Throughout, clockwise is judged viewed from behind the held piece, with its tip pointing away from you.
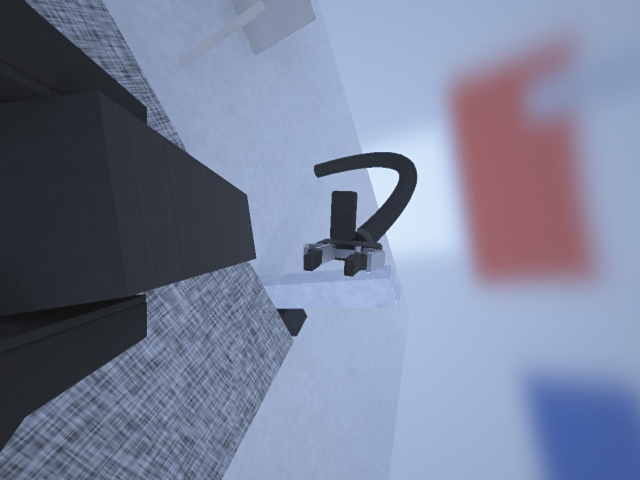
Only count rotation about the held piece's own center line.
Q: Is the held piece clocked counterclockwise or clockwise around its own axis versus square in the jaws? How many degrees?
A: Counterclockwise, 9°
